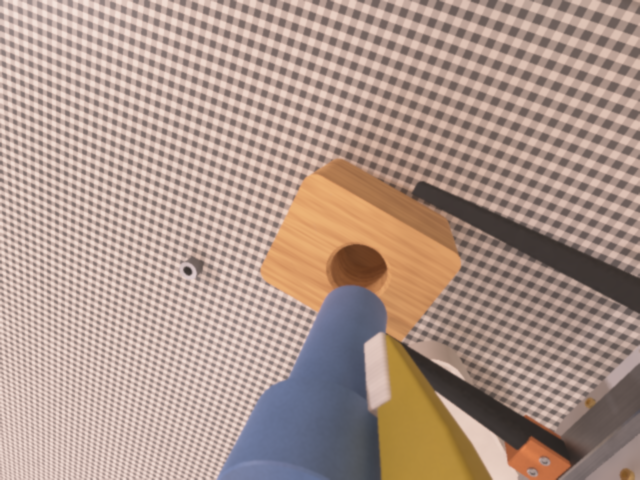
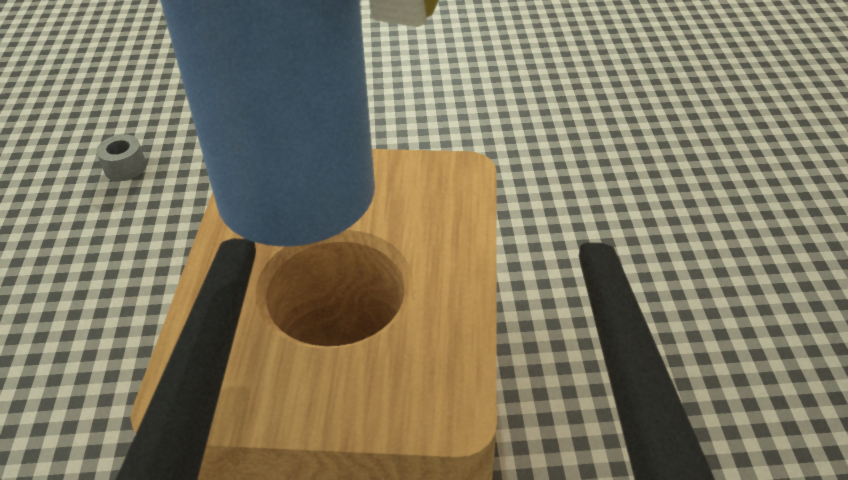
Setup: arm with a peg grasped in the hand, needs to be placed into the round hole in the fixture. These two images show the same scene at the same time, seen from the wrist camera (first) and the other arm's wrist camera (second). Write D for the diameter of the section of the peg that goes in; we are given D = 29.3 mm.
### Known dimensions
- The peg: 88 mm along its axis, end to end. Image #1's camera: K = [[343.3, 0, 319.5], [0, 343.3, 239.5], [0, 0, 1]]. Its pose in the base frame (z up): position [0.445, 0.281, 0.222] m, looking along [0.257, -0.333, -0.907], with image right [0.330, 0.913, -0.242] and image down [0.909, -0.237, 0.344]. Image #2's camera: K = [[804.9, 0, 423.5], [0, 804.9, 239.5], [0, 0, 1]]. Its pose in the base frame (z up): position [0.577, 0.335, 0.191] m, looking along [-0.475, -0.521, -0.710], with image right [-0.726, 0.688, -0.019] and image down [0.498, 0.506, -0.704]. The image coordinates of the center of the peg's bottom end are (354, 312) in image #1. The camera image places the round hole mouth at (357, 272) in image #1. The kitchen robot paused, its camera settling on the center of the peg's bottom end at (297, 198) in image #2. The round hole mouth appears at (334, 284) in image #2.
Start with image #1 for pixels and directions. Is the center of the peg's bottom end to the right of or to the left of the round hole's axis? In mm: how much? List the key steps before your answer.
Tip at (354, 312), round hole at (357, 272)
Gap along the axis ≈ 29.9 mm
Pushed straight in, it lands at (363, 282)
Its miss has a component of 7.6 px right
Scale that way ≈ 1.93 px/mm
Offset = 7.6 / 1.93 = 3.9 mm
So: right, 3.9 mm
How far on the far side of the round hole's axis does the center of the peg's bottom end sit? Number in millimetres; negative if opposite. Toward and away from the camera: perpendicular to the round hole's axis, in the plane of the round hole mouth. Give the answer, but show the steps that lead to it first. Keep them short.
Image #1: tip at (354, 312), round hole at (357, 272)
Image #2: tip at (297, 198), round hole at (334, 284)
Let g be the gap along the axis, d the offset away from image #1's camera, and s the offset to the right in image #1
s ≈ 4.0 mm
In image #1 it looks 17.4 mm out along the axis: 0.45 g + 0.89 d - 0.02 s = 17.4
In image #2 it looks 17.1 mm out along the axis: 0.67 g - 0.74 s = 17.1
Solving: g = 29.9 mm, d = 4.5 mm
So: 4.5
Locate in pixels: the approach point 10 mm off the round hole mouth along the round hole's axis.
(355, 281)
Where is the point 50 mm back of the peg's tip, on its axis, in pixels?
(330, 397)
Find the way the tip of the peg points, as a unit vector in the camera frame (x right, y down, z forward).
[0.24, -0.34, 0.91]
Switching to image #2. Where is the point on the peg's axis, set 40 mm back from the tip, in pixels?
(263, 3)
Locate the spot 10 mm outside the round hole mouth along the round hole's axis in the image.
(330, 253)
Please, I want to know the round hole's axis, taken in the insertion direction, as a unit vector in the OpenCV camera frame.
[0.02, 0.70, 0.71]
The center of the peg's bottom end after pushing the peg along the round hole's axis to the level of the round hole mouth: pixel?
(315, 301)
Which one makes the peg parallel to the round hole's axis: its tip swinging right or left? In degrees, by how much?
0 degrees
